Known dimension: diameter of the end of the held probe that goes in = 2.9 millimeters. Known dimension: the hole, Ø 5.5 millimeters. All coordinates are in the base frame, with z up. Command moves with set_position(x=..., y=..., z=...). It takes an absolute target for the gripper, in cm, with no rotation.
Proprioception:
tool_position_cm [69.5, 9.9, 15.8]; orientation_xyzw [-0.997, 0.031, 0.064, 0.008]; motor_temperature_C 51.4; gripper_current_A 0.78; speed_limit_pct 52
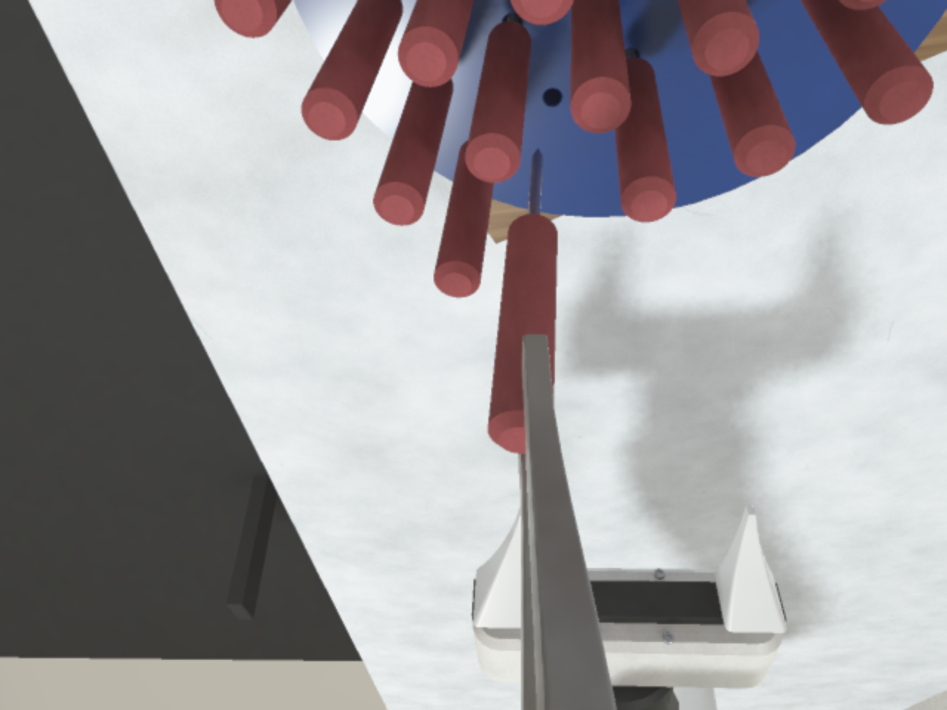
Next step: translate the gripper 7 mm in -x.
set_position(x=68.8, y=9.9, z=15.8)
